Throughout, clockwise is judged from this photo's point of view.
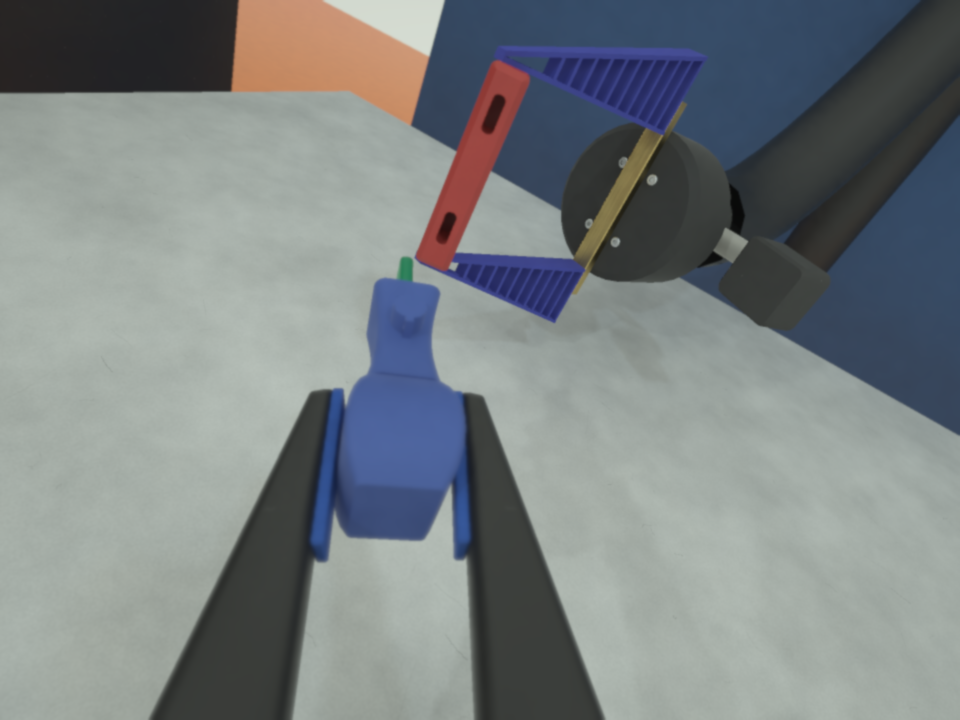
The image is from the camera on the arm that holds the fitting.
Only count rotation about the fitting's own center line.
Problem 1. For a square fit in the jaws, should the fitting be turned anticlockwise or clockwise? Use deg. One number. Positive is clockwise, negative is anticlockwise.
-8
